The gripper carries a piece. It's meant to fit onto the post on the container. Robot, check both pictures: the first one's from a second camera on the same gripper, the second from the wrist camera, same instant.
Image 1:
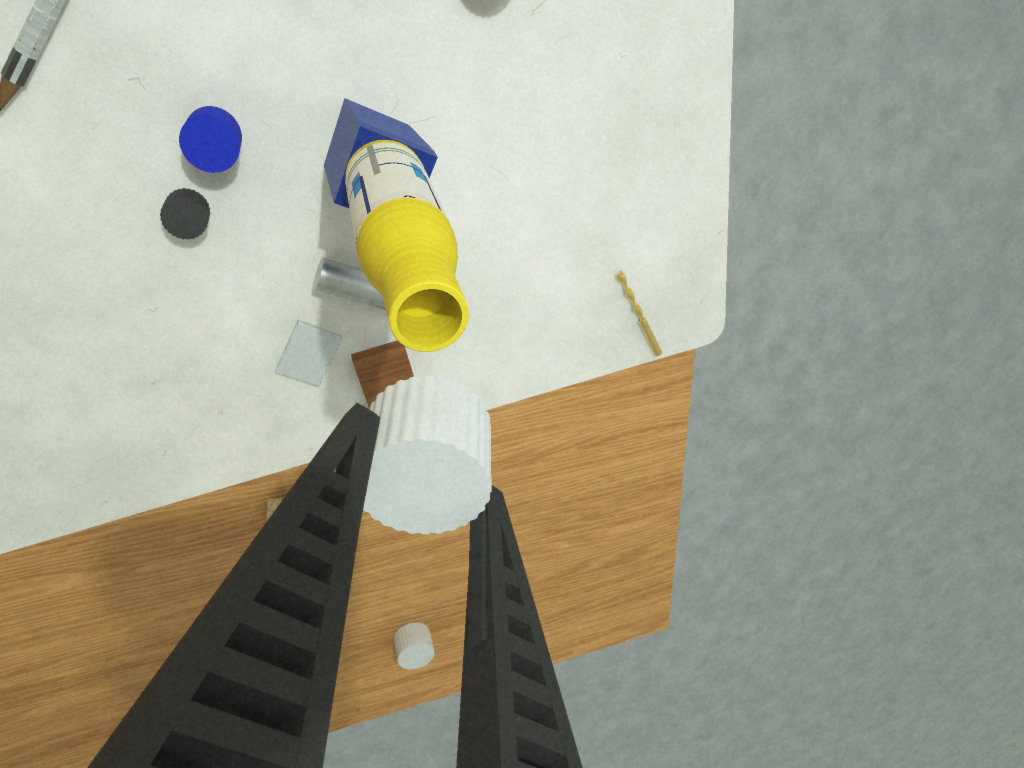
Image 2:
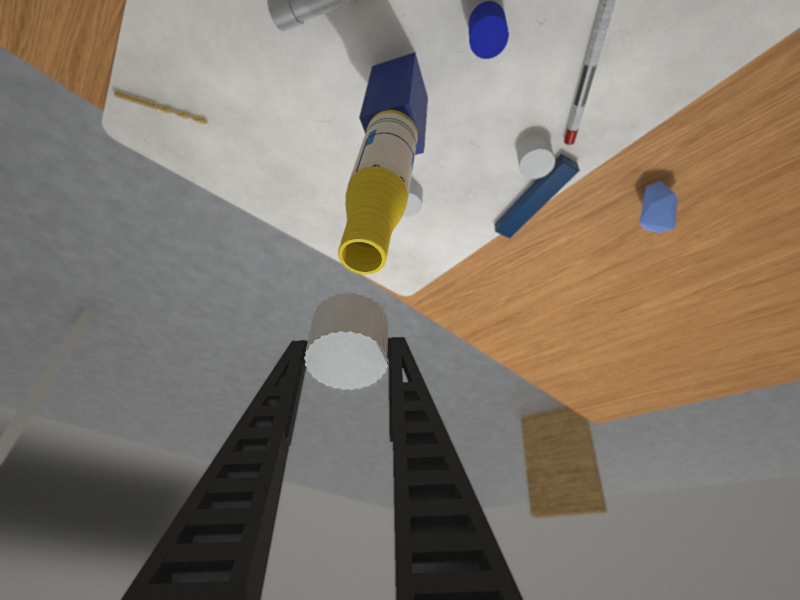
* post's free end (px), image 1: [429, 318]
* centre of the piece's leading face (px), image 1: [429, 424]
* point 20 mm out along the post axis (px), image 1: [442, 358]
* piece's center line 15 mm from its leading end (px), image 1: [424, 473]
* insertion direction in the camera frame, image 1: [-0.25, -0.56, 0.79]
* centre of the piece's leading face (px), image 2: [350, 322]
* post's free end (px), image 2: [361, 257]
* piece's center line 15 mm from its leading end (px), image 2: [347, 352]
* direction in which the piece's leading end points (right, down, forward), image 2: [-0.03, -0.61, 0.79]
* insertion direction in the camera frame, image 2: [0.10, -0.74, 0.67]
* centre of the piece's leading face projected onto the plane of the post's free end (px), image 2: [368, 246]
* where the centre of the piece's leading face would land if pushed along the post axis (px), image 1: [405, 329]

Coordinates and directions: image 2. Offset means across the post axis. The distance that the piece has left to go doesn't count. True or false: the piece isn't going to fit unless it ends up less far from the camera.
False

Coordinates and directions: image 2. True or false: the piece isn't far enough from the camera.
True

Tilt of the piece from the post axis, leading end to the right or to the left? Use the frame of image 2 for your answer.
left

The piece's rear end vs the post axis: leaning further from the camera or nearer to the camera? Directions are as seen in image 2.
nearer

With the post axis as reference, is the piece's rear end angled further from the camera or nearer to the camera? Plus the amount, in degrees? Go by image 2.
nearer, 12 deg

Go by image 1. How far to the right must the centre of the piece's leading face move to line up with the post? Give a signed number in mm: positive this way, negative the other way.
7

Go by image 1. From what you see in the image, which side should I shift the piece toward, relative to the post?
The right
